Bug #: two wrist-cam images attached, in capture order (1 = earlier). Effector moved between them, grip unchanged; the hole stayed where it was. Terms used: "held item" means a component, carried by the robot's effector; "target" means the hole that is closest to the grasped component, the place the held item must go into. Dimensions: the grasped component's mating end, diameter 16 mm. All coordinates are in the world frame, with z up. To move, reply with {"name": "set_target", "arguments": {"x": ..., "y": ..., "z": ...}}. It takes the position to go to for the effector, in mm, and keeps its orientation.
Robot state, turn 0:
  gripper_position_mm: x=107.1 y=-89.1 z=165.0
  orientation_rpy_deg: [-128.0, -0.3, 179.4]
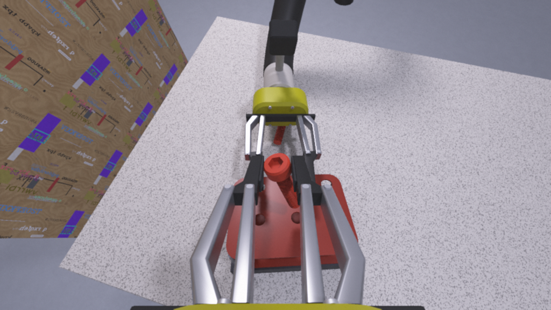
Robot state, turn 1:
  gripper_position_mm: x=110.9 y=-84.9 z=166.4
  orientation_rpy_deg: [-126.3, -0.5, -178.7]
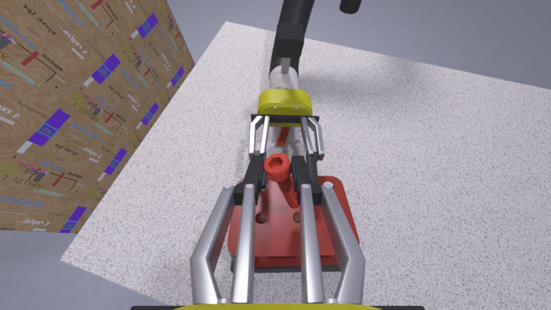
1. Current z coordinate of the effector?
166.4

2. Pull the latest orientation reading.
[-126.3, -0.5, -178.7]
